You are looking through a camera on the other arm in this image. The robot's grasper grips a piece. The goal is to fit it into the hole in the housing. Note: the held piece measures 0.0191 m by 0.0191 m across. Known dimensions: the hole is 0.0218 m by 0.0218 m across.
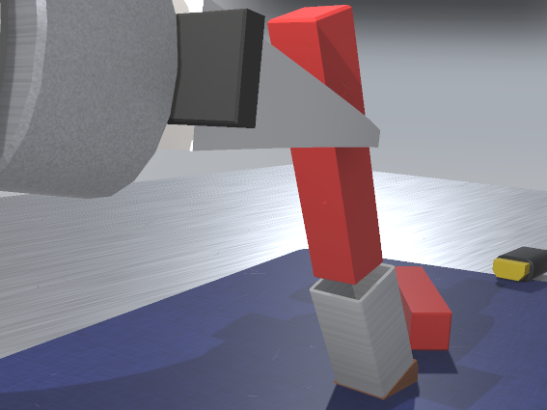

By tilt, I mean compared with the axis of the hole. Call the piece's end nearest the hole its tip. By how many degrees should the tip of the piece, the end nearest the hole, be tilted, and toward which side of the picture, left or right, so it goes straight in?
5° to the right
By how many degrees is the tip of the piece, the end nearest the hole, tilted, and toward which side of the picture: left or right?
5° to the left
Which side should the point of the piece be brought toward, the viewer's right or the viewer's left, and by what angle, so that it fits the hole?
The viewer's right, 5°
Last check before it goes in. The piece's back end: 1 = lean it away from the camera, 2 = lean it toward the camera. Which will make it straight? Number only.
2
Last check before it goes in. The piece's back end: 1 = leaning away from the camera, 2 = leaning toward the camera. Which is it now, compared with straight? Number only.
1
